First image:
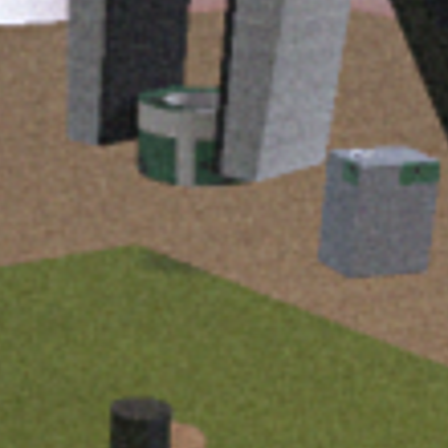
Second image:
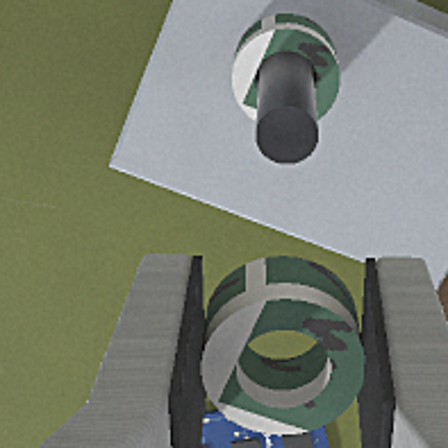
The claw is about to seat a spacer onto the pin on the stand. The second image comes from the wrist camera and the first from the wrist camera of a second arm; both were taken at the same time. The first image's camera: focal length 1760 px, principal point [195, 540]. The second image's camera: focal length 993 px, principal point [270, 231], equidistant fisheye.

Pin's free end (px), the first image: [141, 407]
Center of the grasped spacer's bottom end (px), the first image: [200, 171]
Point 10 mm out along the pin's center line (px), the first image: [144, 351]
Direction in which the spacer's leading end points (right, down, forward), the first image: [-0.03, 0.90, 0.44]
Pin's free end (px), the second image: [287, 135]
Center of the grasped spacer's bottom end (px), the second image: [281, 322]
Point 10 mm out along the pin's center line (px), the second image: [287, 159]
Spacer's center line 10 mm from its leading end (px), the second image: [283, 362]
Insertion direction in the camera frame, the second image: [0.01, -0.46, 0.89]
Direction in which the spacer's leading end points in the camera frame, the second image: [-0.02, -0.43, 0.90]
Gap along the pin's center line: 38.0 mm
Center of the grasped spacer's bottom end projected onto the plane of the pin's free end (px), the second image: [281, 201]
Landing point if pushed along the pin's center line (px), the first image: [186, 390]

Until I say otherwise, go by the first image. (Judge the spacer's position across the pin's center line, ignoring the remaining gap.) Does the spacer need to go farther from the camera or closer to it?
Closer to the camera, by 9.4 mm.

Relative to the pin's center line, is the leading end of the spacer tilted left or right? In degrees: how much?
2° right

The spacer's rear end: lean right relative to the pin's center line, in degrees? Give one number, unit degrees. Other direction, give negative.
-2

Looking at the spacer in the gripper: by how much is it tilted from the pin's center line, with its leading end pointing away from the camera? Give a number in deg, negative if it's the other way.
1

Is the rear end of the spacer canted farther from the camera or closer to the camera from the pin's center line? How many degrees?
1° closer

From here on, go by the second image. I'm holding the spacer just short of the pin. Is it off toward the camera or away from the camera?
It's off away from the camera.

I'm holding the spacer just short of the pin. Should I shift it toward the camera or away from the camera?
I should shift it toward the camera.
